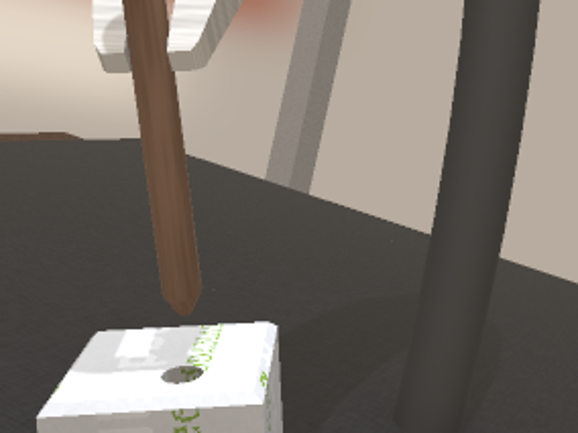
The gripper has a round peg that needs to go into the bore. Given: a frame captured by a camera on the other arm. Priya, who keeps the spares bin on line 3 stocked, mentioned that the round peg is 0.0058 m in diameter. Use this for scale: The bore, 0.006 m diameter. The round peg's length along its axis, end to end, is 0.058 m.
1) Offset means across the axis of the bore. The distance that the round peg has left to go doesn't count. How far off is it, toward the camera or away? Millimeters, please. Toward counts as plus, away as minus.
-3 mm

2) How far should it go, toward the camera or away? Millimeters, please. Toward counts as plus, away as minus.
+3 mm

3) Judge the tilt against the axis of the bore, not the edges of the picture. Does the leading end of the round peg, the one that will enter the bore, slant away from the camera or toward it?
away

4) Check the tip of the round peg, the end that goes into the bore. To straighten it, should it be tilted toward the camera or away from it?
Toward the camera

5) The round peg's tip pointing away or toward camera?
away

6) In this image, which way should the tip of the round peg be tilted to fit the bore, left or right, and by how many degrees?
Left, 3.4 degrees

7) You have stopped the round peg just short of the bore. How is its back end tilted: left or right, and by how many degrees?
Left, 3.4°

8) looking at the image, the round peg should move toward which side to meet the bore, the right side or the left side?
the left side

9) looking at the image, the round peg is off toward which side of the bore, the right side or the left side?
the right side
